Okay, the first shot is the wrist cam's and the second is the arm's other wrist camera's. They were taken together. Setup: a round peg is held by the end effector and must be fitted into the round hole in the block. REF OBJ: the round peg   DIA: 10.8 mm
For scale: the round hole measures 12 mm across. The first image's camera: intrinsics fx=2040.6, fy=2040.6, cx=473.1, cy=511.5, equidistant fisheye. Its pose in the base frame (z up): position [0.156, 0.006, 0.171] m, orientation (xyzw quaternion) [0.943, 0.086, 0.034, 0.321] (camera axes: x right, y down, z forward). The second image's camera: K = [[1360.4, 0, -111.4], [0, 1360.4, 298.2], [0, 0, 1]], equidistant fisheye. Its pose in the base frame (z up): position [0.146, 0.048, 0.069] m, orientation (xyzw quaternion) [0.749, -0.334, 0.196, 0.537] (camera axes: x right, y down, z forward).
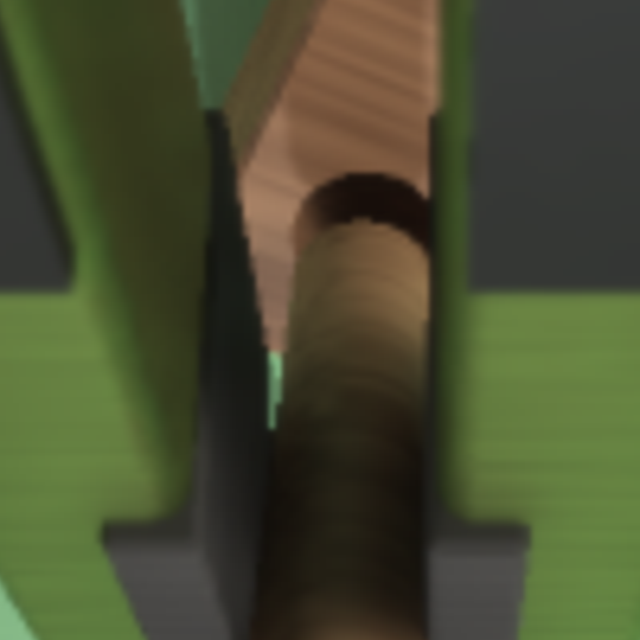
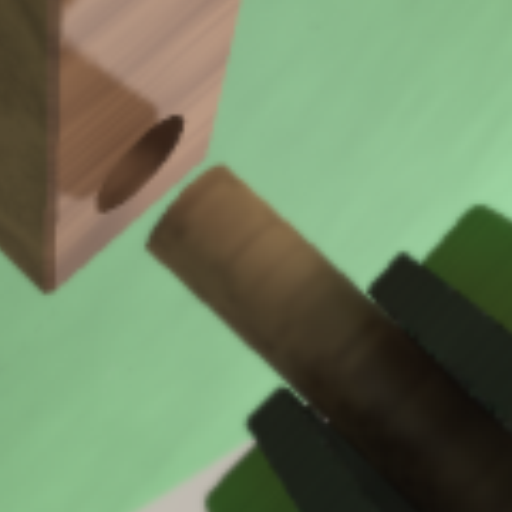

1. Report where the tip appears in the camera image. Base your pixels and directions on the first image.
(363, 283)
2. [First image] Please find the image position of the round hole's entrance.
(367, 238)
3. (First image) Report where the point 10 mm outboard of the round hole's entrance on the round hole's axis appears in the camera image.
(362, 305)
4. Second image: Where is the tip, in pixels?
(186, 207)
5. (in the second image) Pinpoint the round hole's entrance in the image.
(140, 164)
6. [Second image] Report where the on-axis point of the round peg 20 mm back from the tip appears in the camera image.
(344, 355)
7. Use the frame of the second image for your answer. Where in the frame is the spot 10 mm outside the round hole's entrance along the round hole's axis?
(218, 235)
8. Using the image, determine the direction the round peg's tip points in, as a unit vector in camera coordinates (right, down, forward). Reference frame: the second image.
[-0.65, -0.67, 0.35]
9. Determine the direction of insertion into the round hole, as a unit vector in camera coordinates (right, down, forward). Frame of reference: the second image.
[-0.65, -0.67, 0.35]
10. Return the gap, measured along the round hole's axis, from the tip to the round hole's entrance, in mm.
6
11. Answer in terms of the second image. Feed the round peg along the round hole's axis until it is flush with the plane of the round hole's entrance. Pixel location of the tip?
(140, 166)
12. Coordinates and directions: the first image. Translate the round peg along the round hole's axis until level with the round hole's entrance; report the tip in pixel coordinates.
(365, 244)
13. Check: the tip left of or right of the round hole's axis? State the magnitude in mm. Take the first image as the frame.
0 mm
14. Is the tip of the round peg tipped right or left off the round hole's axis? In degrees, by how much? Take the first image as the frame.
0 deg
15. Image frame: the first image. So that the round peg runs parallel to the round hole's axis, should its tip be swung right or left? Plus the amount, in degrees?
0 deg
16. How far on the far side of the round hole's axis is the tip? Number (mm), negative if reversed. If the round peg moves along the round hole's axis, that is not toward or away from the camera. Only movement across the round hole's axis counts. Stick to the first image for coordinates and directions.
1
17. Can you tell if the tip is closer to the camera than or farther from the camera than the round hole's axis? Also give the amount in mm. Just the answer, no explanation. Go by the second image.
1 mm farther
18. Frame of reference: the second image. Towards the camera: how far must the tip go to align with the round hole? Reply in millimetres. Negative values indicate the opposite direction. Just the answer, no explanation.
1
